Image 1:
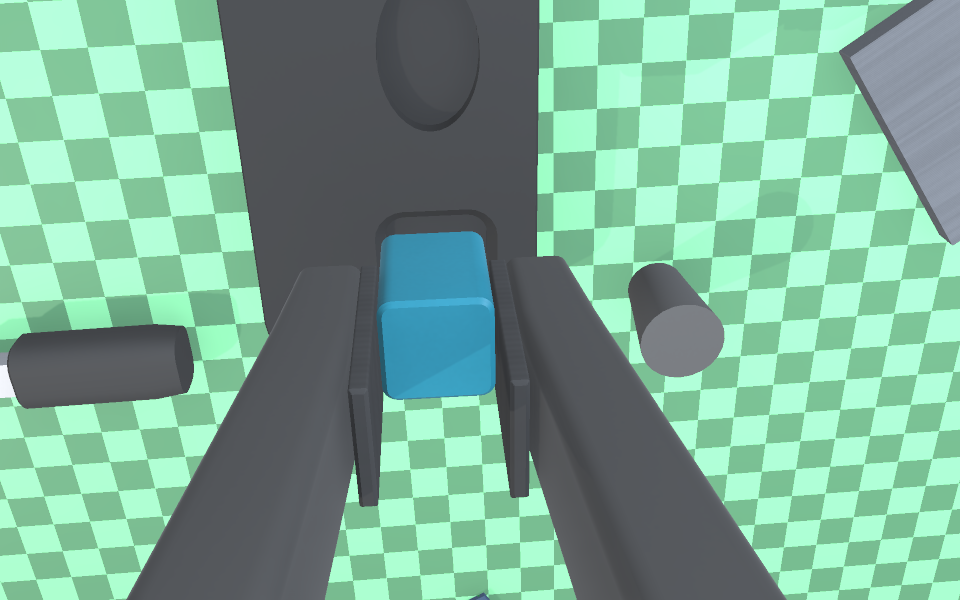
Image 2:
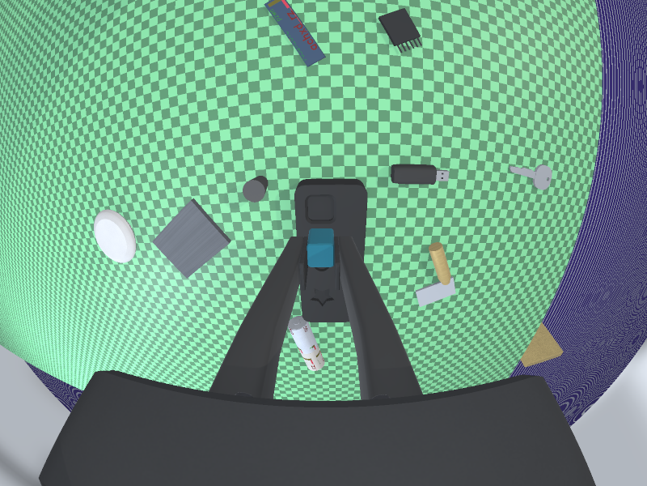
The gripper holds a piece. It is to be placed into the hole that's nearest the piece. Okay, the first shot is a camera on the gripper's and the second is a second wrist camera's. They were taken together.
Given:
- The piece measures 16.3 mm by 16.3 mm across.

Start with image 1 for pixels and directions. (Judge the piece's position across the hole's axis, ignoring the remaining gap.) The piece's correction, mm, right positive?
0.8 mm
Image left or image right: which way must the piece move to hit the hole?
Image right
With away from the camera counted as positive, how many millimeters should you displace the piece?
11.3 mm
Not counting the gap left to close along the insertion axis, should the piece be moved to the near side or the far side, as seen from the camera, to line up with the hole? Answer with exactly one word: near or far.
far
